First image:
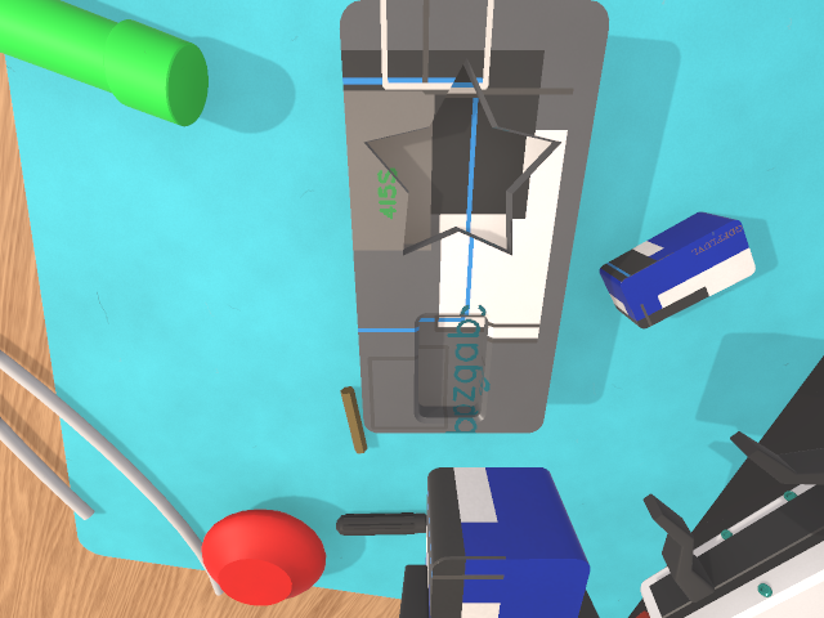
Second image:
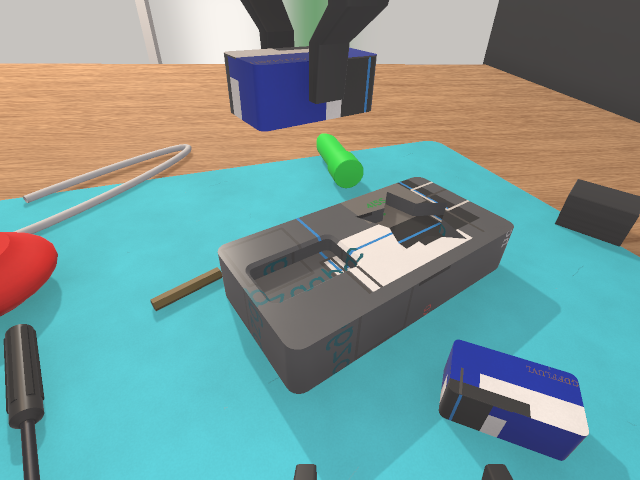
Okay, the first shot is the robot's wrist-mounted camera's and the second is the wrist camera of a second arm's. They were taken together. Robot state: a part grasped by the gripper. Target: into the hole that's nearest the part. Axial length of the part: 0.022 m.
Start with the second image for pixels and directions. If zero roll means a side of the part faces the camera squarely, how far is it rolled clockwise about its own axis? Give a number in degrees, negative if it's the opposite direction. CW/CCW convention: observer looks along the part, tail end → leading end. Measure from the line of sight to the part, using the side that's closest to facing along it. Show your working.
Across its leading end, its midline runs from (243, 121) to (352, 102)
Square to the camera, that would run from (238, 109) to (366, 112)
So it's rolled about 33° anticlockwise
Answer: -33
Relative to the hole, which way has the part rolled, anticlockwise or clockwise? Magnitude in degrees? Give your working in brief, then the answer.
Across its leading end, its midline runs from (243, 121) to (352, 102)
Matched to the hole, that would run from (243, 121) to (352, 102)
So it's rolled about 0°
Answer: 0 deg
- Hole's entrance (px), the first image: (452, 371)
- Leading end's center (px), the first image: (482, 546)
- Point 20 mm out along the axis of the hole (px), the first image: (456, 398)
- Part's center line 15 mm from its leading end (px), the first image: (493, 611)
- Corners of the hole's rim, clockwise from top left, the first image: (419, 316), (490, 316), (481, 420), (418, 420)
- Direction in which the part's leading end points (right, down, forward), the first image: [0.00, -0.39, 0.92]
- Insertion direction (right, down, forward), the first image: [0.00, -0.39, 0.92]
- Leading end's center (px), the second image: (303, 110)
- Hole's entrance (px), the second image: (304, 264)
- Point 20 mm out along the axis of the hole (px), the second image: (304, 235)
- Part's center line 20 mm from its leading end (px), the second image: (302, 57)
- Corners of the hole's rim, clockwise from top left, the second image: (246, 267), (328, 234), (360, 261), (274, 302)
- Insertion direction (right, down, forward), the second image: [-0.03, 0.82, 0.58]
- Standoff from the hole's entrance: 82.9 mm
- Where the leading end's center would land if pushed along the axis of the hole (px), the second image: (305, 264)
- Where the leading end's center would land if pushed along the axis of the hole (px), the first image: (451, 371)
